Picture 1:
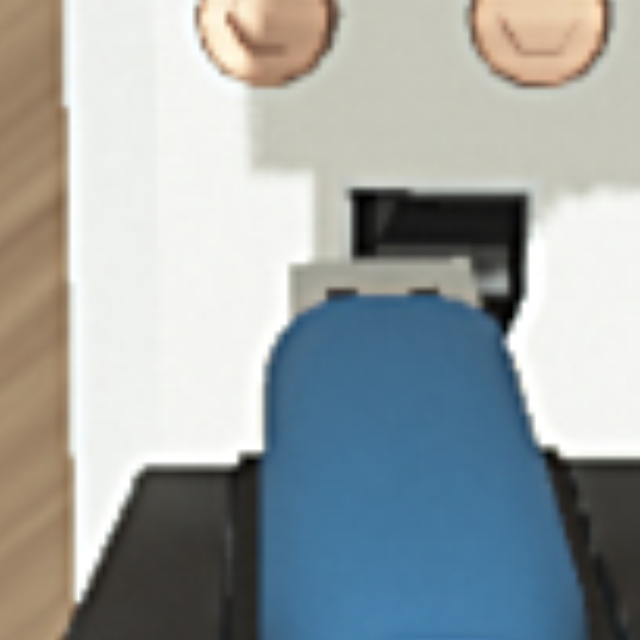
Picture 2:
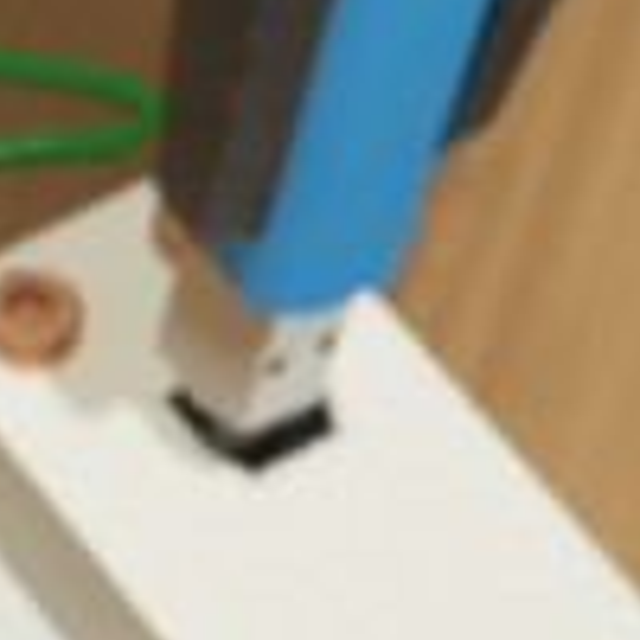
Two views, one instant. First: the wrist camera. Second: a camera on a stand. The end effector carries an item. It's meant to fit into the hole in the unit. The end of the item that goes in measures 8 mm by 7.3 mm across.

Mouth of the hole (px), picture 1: (440, 272)
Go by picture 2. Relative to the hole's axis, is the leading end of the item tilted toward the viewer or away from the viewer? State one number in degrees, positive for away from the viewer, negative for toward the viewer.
-1.7
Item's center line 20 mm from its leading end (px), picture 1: (399, 493)
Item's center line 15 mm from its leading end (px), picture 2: (297, 201)
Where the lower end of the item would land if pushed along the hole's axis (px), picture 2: (241, 444)
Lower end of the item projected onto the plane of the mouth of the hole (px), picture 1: (393, 303)
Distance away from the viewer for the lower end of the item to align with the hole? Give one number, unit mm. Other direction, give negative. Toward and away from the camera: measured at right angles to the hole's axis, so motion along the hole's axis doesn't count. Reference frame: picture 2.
2.6
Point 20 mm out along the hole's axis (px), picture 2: (273, 192)
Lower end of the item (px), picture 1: (379, 337)
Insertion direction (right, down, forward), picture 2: [-0.01, 0.59, 0.81]
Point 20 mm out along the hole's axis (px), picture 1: (403, 375)
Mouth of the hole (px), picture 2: (257, 410)
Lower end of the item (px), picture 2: (245, 370)
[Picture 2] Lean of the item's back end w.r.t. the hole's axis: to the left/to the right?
Right
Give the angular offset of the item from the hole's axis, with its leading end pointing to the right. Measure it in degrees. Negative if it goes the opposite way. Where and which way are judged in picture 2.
-8.3
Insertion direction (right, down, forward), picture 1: [0.09, -0.08, 0.99]
